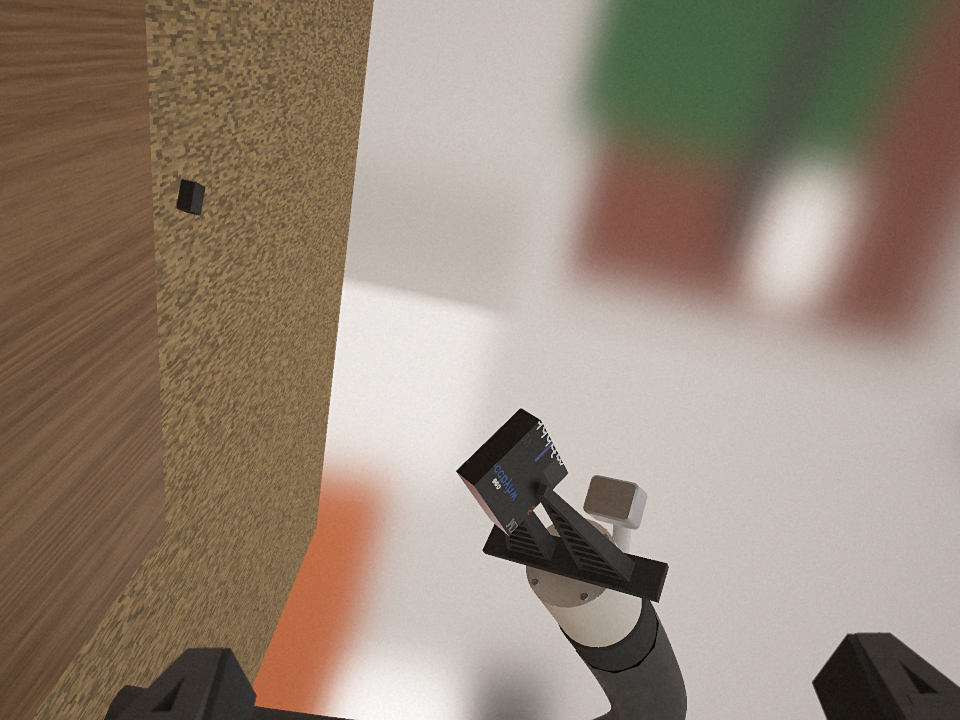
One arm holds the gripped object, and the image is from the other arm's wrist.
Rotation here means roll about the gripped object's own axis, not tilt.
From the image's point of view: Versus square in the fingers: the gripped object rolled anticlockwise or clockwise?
Clockwise
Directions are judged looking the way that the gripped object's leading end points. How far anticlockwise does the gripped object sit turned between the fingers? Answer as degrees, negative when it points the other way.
+23
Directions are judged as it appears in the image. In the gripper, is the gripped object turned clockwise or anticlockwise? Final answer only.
Clockwise
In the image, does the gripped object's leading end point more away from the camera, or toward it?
Toward
